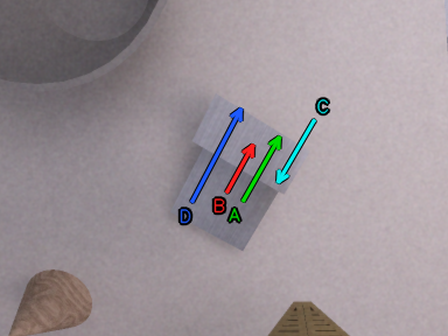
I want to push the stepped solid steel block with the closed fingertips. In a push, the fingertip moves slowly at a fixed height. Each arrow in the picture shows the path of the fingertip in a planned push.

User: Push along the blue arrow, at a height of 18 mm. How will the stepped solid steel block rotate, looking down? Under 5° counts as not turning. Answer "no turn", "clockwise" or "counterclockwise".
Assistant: clockwise

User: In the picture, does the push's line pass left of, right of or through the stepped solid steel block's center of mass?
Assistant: Left of it

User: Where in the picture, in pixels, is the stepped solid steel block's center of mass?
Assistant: [244, 163]

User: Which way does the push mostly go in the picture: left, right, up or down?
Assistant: up

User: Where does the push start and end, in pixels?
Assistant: From [192, 201] to [240, 109]
